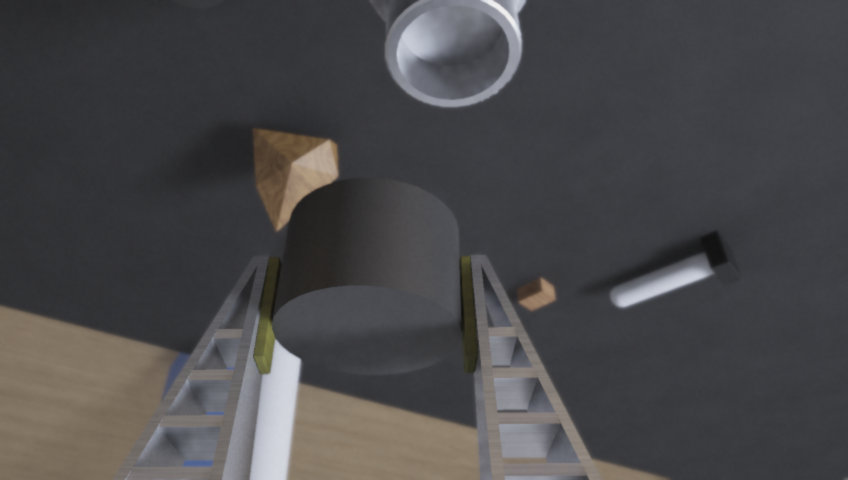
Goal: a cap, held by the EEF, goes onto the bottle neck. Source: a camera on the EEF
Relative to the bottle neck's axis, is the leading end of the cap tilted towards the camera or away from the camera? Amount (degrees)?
1.8° towards

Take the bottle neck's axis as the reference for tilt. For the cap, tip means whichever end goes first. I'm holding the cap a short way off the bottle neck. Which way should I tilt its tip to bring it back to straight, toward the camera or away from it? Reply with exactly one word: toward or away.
away

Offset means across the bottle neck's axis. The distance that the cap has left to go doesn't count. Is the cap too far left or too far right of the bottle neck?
left

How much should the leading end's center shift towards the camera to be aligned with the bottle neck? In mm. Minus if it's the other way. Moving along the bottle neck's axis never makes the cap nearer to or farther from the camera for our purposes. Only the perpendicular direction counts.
16.2

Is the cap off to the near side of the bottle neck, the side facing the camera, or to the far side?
far
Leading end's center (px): (374, 232)
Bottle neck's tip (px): (453, 55)
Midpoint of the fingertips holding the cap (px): (371, 265)
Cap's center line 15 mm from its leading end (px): (370, 289)
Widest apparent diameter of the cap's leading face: 169 px
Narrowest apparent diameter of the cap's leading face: 101 px
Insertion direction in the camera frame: [0.00, -0.79, 0.62]
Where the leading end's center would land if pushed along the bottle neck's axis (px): (381, 106)
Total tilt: 1.9°
